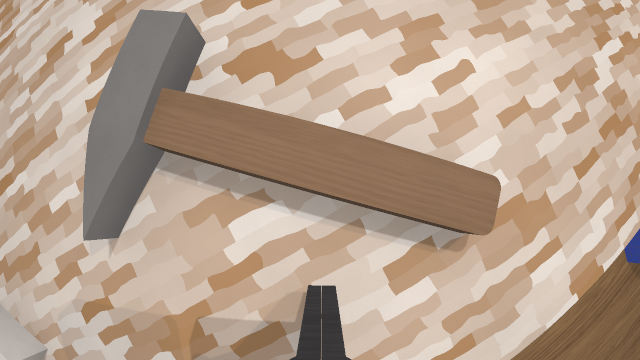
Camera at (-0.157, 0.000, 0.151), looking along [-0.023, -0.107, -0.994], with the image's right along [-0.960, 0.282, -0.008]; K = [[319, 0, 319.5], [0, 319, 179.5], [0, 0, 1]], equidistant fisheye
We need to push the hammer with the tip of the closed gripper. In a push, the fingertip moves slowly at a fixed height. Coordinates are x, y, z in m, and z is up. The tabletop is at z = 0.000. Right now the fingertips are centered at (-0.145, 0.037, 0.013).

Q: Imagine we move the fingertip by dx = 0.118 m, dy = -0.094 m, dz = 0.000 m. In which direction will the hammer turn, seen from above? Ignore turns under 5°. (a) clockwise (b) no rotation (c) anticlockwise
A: a

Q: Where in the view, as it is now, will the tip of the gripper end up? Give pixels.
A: (69, 175)

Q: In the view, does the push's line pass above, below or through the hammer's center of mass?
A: Below it

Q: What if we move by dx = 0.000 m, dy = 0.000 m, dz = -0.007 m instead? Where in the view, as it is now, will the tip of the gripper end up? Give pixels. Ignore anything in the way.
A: (321, 299)

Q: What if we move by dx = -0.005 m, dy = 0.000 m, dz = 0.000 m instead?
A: (332, 300)
